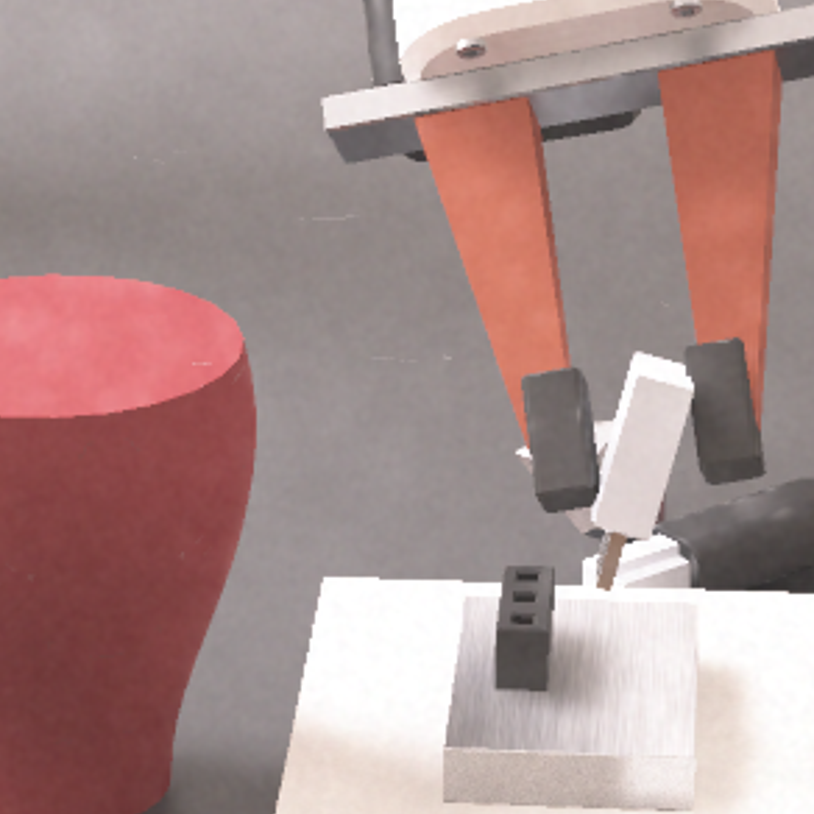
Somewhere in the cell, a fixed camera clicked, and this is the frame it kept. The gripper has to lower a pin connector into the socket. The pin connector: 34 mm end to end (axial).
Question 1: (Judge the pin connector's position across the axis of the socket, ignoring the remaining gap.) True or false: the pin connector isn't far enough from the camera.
True

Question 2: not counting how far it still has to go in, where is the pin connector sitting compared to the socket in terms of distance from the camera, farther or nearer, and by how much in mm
nearer, 8 mm

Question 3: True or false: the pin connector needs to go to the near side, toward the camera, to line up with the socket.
False

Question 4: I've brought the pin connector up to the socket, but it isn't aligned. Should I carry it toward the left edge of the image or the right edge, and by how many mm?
The left edge, 12 mm

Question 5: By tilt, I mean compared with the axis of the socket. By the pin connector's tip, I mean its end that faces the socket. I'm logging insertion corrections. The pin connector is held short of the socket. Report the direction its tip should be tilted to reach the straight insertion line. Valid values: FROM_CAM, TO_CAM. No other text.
FROM_CAM

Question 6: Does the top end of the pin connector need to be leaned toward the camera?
Yes

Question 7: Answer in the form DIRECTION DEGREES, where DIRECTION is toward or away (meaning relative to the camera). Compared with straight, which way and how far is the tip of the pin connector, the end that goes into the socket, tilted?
toward 14

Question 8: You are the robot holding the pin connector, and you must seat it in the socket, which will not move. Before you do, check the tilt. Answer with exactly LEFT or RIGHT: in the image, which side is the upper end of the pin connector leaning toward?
RIGHT

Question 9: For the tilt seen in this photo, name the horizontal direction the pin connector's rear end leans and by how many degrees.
Right, 15°

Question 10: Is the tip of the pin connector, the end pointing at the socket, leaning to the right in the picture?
No
